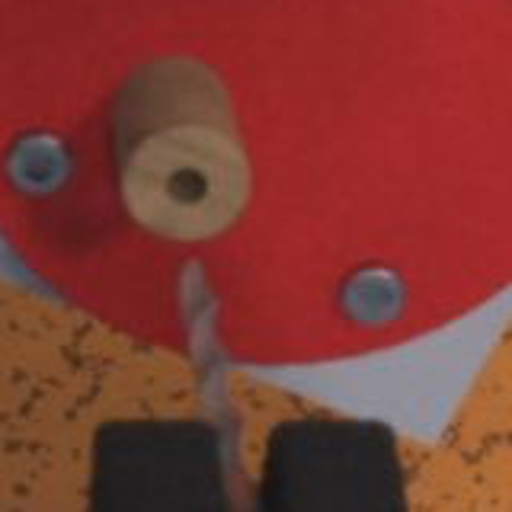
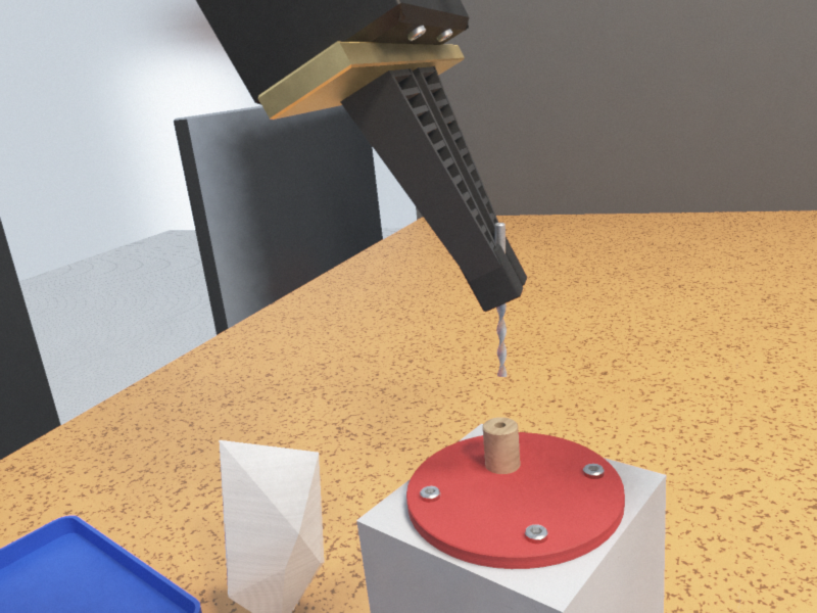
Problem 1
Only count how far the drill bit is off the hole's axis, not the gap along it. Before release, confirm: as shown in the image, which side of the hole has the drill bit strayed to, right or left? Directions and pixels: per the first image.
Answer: Left
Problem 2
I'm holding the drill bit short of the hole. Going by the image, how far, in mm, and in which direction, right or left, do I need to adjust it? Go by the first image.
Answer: 0.9 mm, right
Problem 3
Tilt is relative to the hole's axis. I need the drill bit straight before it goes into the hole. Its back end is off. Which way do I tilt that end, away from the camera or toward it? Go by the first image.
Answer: Away from the camera.
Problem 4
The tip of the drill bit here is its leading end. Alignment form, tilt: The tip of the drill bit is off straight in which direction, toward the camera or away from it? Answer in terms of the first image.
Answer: The tip is off straight by 3° away from the camera.
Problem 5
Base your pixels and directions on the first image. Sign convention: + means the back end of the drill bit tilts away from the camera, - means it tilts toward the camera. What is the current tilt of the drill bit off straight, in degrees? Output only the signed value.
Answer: -3
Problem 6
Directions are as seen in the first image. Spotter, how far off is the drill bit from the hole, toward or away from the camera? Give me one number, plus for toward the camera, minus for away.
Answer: +1.8 mm
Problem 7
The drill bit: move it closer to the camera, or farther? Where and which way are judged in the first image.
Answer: Farther
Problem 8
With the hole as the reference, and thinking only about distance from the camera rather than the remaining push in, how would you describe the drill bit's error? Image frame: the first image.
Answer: Closer to the camera than the target
